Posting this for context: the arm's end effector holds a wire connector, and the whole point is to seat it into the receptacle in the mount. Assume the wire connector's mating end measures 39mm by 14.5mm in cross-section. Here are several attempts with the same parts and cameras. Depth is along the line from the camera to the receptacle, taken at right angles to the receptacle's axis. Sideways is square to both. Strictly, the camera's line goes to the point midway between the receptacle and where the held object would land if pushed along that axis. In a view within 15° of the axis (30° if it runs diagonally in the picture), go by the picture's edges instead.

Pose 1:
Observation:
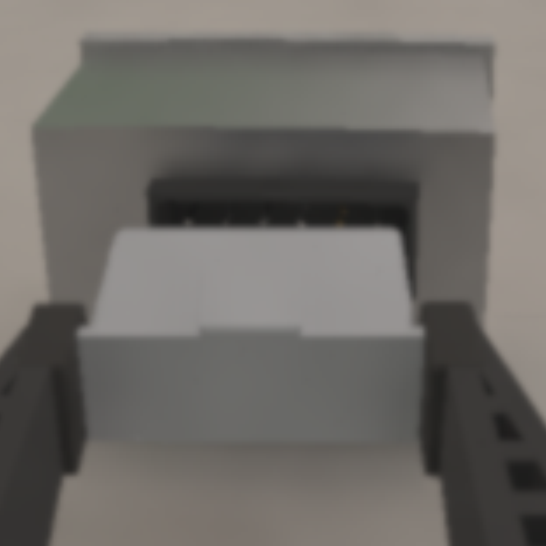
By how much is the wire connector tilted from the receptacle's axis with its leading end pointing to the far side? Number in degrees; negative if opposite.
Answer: 0

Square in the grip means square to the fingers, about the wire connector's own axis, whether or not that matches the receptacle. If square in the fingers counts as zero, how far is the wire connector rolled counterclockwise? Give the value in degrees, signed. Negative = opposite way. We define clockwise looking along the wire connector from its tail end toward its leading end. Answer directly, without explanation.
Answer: 0

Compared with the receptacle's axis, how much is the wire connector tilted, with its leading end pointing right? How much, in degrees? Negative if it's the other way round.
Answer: -5

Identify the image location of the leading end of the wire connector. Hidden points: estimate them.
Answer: [257, 275]

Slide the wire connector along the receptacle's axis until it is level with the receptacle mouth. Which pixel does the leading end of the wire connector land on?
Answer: [275, 206]

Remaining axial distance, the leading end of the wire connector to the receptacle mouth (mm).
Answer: 24 mm

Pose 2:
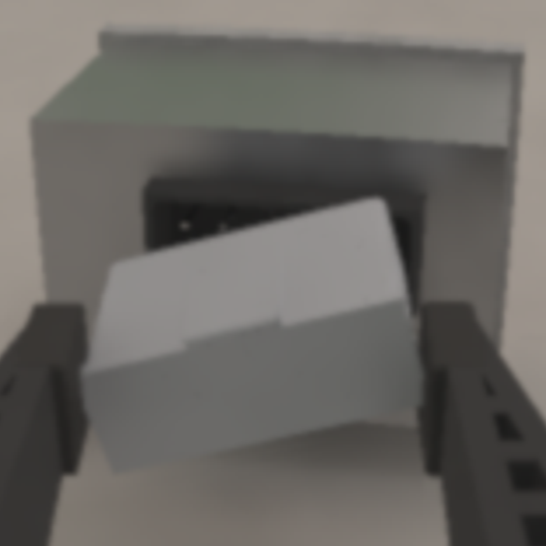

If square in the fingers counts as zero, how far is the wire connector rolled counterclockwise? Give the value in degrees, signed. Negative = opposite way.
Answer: 15

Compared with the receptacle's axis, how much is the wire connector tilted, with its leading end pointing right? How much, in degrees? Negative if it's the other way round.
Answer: -9

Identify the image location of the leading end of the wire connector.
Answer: [257, 275]

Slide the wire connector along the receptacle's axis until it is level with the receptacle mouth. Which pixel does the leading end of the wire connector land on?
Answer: [278, 227]

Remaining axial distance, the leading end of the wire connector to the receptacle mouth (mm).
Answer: 16 mm

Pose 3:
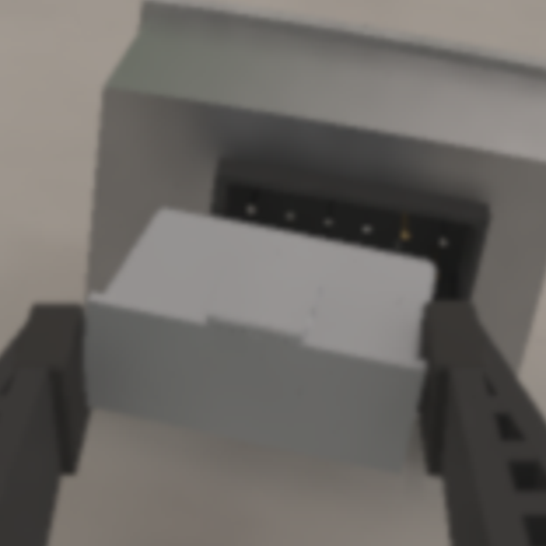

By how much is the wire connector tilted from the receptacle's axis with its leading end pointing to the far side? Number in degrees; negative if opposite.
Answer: 0

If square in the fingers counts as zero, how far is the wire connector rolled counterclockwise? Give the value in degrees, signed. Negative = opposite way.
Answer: -8

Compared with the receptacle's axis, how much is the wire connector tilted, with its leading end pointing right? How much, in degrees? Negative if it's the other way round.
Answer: 5

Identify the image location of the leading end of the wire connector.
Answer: [288, 280]

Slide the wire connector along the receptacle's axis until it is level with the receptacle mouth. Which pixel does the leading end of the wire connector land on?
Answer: [299, 217]

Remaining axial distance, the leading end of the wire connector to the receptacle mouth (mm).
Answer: 21 mm

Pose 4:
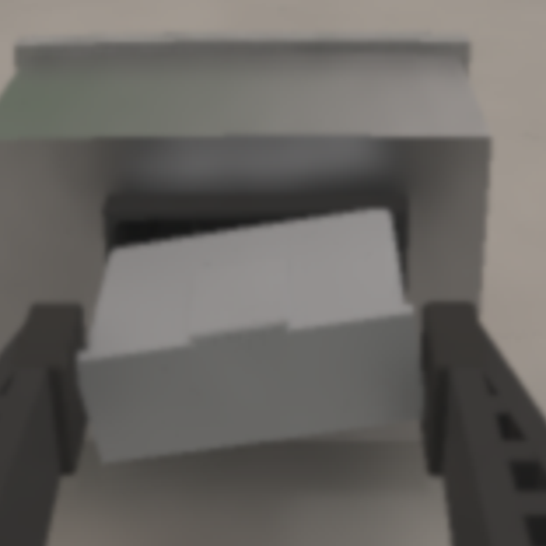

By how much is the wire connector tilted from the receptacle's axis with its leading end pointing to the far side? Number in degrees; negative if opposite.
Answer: -3

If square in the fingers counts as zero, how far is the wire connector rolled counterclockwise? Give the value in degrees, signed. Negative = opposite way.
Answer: 9

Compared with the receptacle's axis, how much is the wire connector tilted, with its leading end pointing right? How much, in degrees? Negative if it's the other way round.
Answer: -1

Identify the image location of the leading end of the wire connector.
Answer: [256, 274]

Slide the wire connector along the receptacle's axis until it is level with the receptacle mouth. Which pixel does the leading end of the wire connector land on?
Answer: [256, 267]

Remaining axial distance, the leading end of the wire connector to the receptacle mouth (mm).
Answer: 2 mm

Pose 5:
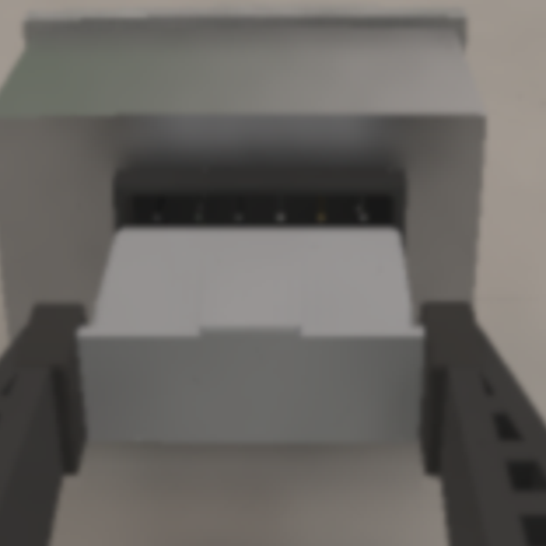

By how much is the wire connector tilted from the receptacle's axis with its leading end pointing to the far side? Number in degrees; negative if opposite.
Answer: 0

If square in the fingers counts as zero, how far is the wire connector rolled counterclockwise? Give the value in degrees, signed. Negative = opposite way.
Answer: 0

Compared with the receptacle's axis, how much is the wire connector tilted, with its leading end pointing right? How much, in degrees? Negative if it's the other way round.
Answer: 0

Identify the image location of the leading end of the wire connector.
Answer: [257, 275]

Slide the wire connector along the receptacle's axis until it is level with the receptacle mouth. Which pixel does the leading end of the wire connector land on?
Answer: [259, 240]

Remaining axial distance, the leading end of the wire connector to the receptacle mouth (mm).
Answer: 11 mm

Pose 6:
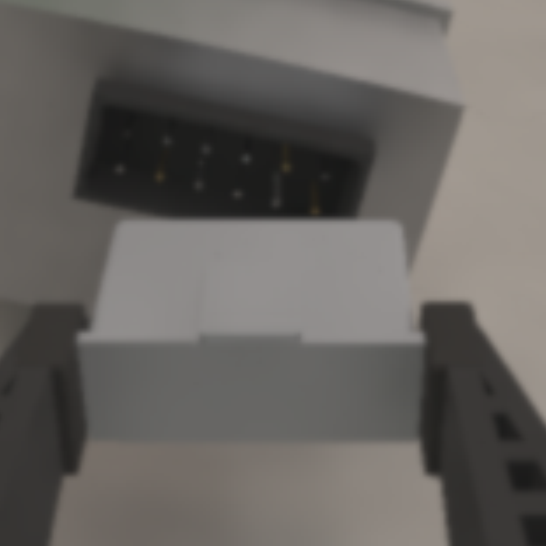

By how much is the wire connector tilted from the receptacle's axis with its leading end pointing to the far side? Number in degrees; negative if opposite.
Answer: -3

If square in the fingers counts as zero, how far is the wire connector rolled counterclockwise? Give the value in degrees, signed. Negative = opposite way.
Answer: 0

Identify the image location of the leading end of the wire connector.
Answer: [258, 265]

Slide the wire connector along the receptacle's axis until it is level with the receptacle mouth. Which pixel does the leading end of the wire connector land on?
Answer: [262, 209]

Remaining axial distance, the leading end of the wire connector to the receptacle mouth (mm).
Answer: 18 mm

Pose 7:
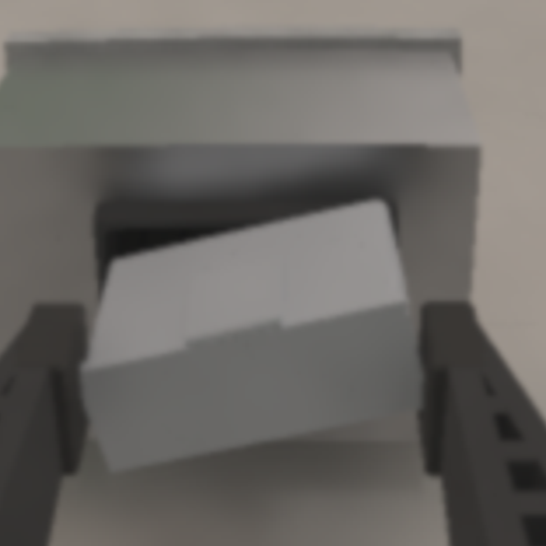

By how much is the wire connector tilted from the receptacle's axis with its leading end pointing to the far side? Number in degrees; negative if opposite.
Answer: 0

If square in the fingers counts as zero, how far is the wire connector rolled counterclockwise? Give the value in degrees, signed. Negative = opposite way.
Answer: 14

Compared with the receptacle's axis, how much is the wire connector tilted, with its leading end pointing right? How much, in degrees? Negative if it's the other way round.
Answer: 0

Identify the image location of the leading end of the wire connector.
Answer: [257, 275]

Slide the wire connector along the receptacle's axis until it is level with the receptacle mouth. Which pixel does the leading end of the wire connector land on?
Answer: [258, 266]

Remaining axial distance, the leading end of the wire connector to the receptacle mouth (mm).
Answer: 3 mm
